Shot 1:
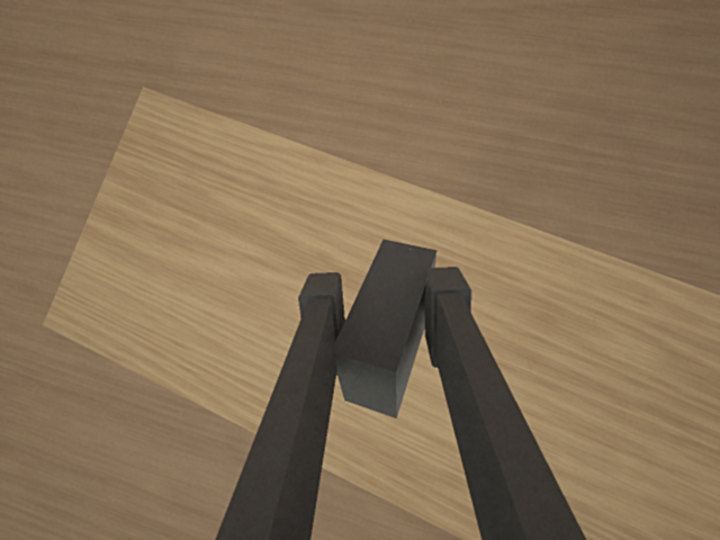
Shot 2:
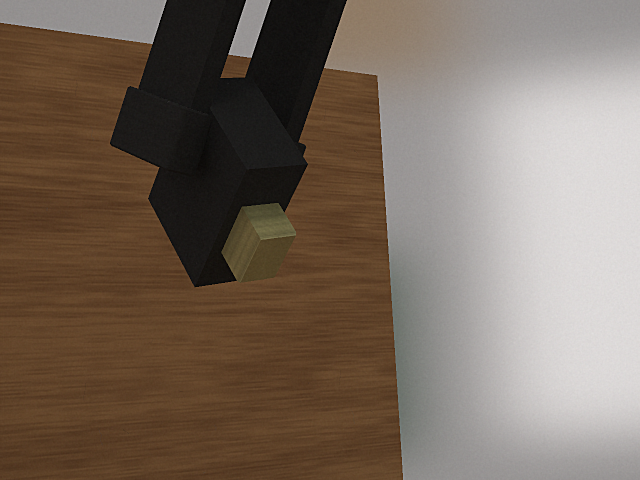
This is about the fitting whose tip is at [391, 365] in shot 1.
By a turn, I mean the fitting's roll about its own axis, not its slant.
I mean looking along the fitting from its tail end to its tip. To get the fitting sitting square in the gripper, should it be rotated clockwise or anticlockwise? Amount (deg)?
Anticlockwise, 20°

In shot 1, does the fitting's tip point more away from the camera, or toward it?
Away
